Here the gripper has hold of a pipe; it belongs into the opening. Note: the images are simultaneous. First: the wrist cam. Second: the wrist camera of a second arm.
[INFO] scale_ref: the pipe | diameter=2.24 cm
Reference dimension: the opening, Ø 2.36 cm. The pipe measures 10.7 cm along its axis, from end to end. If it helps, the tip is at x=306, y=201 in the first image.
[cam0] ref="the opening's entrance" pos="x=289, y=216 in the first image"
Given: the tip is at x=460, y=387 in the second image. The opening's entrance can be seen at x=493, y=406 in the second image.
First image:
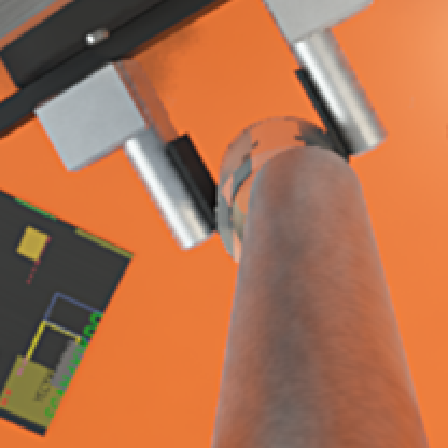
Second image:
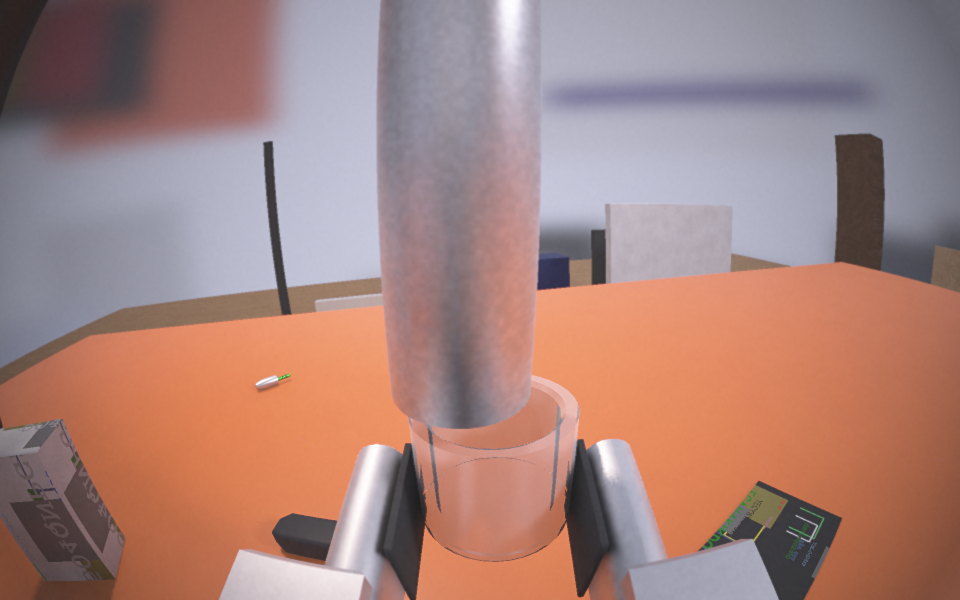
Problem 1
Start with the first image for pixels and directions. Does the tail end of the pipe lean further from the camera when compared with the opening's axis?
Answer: no
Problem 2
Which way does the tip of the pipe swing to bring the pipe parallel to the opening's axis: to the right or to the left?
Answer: left
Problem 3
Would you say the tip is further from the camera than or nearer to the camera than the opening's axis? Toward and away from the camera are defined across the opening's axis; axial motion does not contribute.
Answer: nearer
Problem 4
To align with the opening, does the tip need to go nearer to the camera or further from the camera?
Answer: further
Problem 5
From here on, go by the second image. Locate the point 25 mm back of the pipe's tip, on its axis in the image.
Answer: x=459, y=231
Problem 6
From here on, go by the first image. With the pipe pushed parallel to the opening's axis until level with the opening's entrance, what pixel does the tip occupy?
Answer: x=304, y=191
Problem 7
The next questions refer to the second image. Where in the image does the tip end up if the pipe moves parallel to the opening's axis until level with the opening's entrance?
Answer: x=462, y=416
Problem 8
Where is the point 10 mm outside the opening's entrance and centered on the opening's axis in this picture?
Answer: x=492, y=353
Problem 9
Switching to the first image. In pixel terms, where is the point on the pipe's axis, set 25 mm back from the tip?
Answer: x=308, y=247
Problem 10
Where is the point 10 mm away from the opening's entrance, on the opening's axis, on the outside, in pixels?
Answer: x=293, y=235
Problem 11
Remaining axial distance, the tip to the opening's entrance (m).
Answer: 0.006 m
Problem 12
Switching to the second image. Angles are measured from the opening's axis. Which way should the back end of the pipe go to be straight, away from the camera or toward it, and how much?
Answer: Away from the camera, 4 degrees.
